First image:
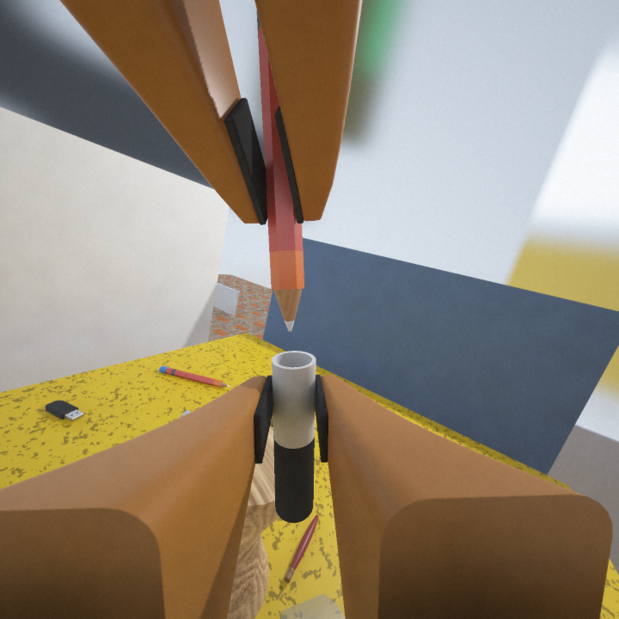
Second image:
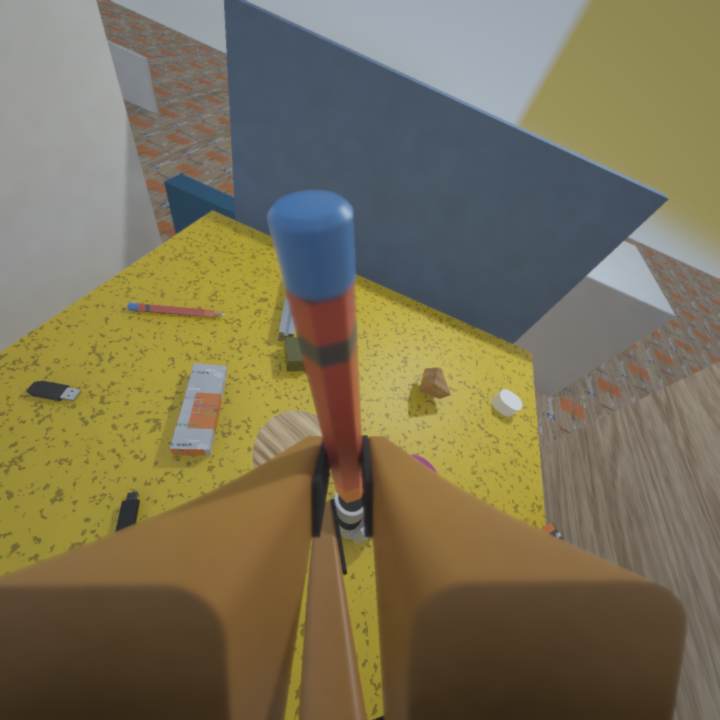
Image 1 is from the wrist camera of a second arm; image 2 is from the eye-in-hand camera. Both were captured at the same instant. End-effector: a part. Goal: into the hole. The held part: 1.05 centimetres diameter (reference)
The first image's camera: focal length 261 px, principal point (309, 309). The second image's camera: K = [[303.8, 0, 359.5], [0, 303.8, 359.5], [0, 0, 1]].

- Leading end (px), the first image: (289, 331)
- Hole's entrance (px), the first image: (293, 359)
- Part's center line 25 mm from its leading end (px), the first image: (286, 252)
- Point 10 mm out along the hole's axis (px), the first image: (293, 331)
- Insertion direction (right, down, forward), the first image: [-0.01, 0.97, 0.23]
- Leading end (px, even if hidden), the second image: (352, 499)
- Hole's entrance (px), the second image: (352, 496)
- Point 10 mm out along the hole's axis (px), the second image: (352, 491)
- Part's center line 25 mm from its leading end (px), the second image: (348, 476)
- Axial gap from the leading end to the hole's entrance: 11.2 mm
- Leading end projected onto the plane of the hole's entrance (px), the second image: (351, 504)
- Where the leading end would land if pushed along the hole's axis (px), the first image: (290, 363)
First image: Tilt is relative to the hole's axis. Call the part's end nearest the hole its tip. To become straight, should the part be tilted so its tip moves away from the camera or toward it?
It should be tilted so its tip moves away from the camera.
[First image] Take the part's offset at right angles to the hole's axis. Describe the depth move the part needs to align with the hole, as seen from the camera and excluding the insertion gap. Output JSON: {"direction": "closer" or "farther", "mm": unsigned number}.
{"direction": "farther", "mm": 3.1}
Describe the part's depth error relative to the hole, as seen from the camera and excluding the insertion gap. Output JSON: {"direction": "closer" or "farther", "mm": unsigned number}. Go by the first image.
{"direction": "closer", "mm": 3.1}
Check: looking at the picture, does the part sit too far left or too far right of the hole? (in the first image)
Too far left
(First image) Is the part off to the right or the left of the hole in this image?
The left
